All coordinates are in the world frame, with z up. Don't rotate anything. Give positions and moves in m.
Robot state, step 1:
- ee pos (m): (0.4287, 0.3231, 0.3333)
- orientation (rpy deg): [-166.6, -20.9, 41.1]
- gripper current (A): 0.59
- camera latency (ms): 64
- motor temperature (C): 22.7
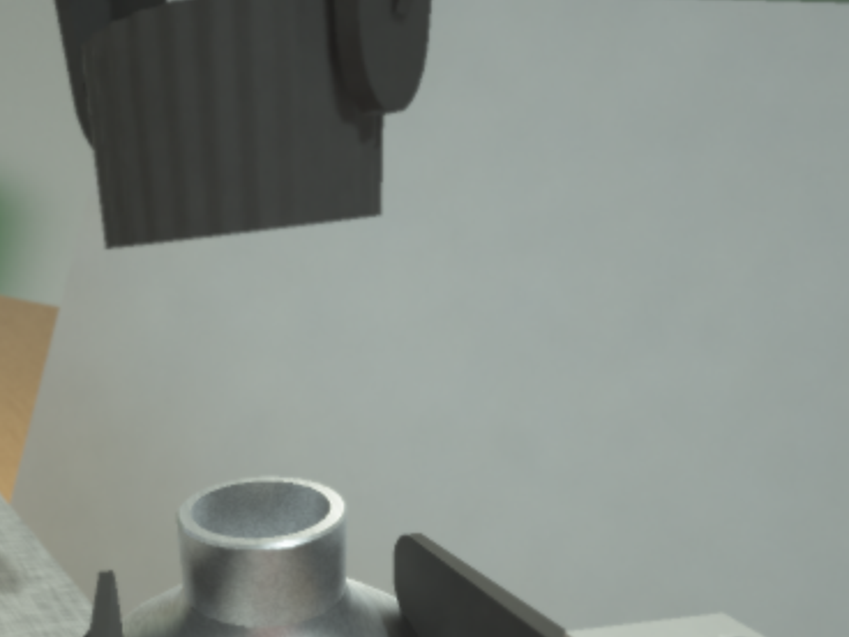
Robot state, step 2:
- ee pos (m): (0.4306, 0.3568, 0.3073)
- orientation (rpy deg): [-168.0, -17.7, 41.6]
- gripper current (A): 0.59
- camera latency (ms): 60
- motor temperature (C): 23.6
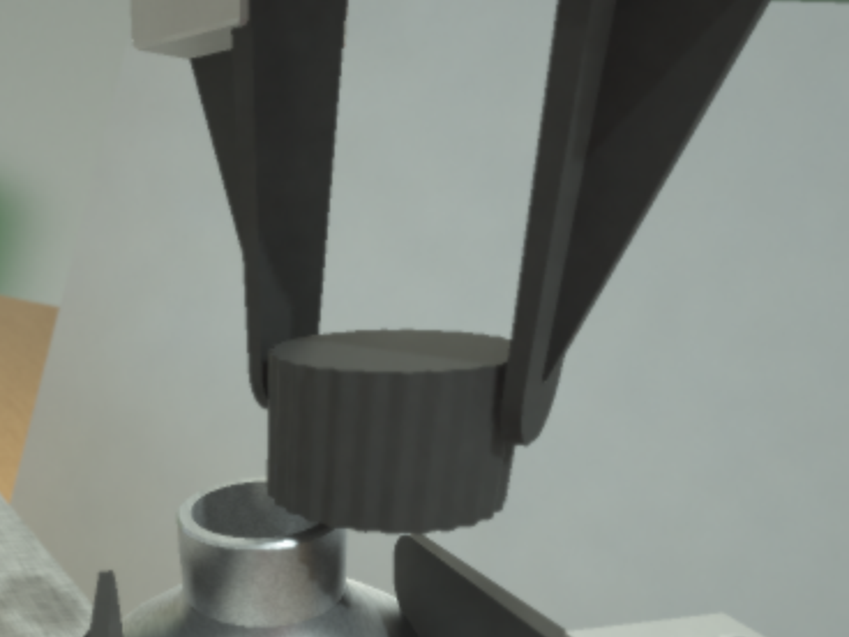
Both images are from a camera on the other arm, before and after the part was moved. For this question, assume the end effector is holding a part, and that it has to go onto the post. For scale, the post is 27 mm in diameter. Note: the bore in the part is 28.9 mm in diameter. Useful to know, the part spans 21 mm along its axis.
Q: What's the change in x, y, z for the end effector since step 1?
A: (0.0019, 0.0337, -0.0260)
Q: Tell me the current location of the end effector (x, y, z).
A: (0.4306, 0.3568, 0.3073)
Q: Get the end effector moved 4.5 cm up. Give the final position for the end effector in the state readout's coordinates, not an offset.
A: (0.4306, 0.3568, 0.3523)
